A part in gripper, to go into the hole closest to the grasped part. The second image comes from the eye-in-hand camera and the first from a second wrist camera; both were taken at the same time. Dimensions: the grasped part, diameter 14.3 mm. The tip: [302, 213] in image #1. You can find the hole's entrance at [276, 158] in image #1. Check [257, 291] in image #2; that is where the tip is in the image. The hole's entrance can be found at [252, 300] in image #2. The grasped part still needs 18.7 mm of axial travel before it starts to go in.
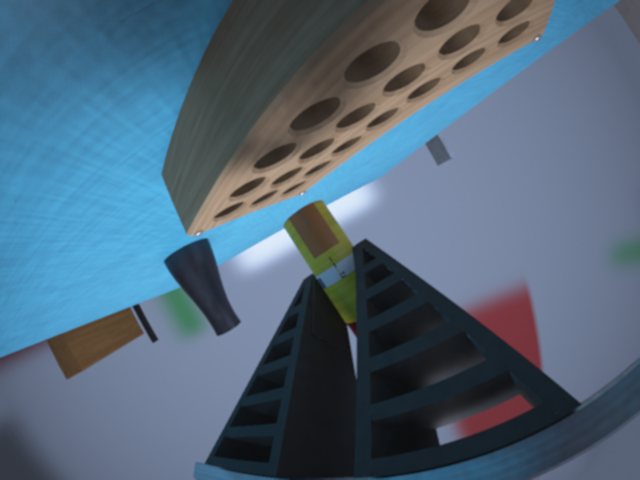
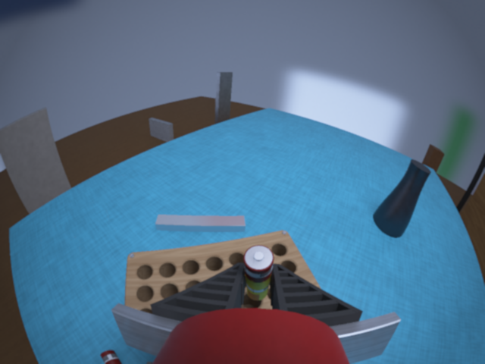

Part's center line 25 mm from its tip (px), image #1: [348, 283]
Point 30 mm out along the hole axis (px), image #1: [324, 244]
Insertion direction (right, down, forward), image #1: [-0.48, -0.88, -0.03]
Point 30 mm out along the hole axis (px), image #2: [258, 284]
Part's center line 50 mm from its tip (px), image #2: [258, 257]
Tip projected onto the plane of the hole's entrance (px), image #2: [253, 300]
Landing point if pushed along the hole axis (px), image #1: [274, 161]
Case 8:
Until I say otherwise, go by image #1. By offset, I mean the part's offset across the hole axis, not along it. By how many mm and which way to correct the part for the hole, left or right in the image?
1 mm right
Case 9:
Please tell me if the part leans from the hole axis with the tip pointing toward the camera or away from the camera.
Away
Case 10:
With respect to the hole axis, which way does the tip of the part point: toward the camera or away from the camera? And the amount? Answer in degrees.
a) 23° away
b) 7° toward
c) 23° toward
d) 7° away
d
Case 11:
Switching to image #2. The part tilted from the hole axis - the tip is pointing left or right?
Right
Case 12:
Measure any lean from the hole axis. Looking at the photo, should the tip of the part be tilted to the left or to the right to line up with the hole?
To the left.
